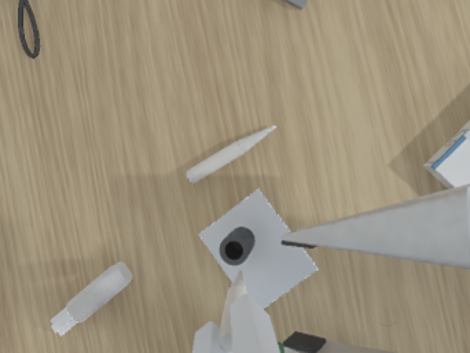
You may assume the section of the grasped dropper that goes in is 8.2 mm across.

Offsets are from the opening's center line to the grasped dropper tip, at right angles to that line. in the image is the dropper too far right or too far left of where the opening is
too far right
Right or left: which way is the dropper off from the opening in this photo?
It's off to the right.
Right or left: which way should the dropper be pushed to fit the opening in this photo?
It should be pushed to the left.
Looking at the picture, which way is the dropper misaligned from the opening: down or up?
Down
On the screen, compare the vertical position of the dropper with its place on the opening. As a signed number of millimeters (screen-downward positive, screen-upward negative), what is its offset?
+8.2 mm
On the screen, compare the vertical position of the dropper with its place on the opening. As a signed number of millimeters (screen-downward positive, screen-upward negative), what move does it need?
-8.2 mm
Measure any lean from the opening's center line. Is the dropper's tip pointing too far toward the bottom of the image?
No
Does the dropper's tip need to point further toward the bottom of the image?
Yes
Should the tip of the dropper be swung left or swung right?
It should be swung right.
